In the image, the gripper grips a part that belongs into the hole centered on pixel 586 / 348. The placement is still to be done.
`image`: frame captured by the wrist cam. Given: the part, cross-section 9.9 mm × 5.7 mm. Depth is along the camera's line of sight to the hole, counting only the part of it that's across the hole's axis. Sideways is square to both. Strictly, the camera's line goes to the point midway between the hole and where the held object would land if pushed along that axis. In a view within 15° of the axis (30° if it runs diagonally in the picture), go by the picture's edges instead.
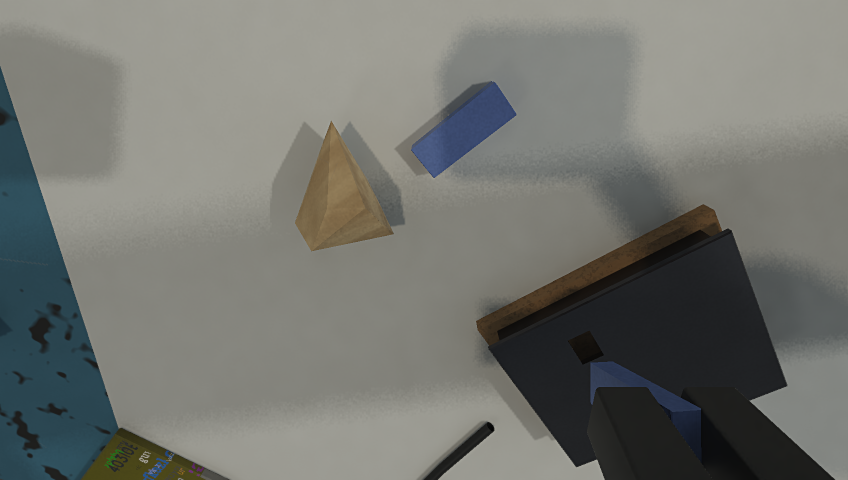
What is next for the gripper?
Tilt the part's back end 18 deg left and 18 deg farther from the camera, pivoting on its tip. Turn it 34 deg counterclockwise, as seen from its back end. Shift the part 0.7 mm right and 11.9 mm farther from the camera. Then push it straight in.
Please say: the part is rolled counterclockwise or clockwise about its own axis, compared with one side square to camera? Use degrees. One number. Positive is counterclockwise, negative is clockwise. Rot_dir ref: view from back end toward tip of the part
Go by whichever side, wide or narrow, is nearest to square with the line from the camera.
34
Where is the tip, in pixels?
(601, 382)
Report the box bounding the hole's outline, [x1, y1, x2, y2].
[567, 330, 604, 364]
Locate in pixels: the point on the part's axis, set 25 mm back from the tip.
(679, 433)
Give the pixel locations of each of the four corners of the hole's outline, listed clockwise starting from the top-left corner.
(567, 340), (589, 330), (604, 355), (582, 364)
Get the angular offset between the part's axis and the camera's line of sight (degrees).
35 deg
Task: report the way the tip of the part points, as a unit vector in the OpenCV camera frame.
[-0.11, -0.01, 0.99]
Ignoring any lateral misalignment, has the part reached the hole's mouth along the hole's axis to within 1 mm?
No
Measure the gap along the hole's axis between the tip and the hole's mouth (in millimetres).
24.0 mm
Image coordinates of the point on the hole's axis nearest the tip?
(620, 411)
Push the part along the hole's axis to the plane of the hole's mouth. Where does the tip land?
(569, 321)
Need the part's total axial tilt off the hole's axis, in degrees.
26 deg
